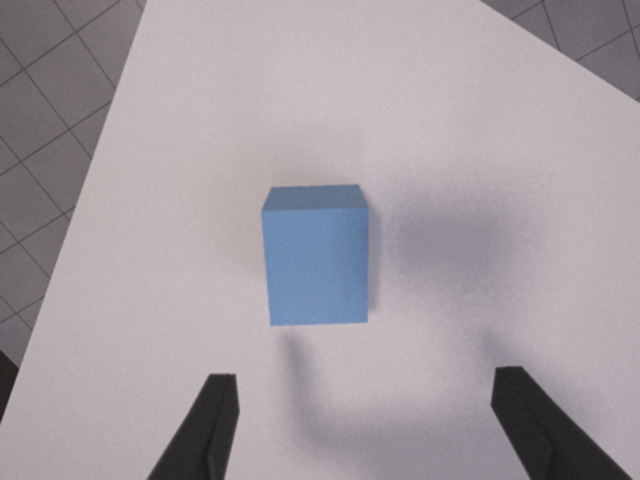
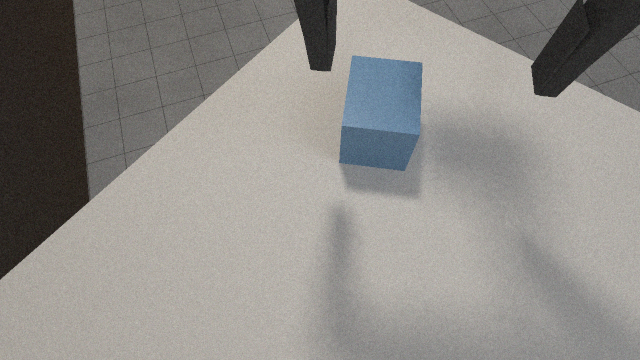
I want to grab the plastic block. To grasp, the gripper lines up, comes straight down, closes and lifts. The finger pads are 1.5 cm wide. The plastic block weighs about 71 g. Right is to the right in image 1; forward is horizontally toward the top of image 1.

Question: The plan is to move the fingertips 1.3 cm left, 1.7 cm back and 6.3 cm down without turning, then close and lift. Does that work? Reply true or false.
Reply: false

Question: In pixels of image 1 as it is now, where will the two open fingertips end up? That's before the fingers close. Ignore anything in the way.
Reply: (235, 331) and (407, 326)
